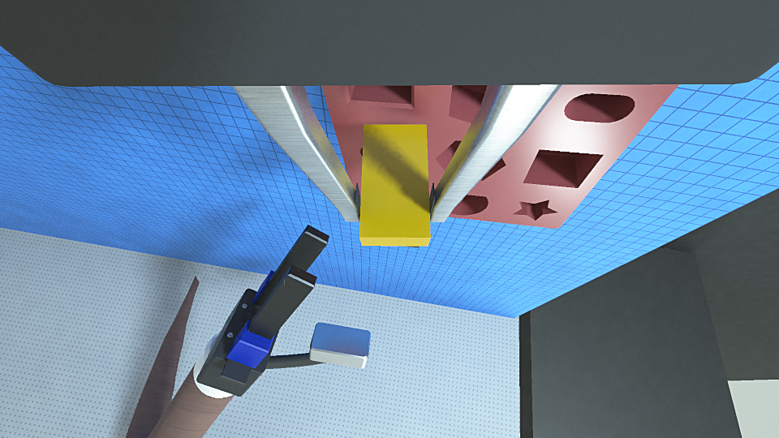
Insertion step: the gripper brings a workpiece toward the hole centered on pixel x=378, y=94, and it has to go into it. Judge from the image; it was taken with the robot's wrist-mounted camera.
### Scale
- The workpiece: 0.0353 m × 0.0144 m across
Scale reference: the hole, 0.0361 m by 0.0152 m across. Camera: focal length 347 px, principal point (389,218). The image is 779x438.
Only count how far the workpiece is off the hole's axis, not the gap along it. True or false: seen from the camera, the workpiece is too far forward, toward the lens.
False
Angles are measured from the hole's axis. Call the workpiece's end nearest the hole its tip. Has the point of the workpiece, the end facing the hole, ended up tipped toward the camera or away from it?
Toward the camera
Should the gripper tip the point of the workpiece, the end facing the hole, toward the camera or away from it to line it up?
Away from it
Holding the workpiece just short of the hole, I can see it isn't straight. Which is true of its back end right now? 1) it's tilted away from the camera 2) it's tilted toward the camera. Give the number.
1
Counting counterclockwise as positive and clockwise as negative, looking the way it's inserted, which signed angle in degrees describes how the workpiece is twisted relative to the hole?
-3°
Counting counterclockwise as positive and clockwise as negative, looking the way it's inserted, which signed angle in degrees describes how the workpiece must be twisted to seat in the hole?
3°
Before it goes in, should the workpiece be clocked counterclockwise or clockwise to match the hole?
counterclockwise
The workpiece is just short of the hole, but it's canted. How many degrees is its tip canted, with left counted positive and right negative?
+10°
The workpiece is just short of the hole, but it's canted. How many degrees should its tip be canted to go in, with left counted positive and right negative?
-10°
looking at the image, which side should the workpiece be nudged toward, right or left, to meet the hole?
left
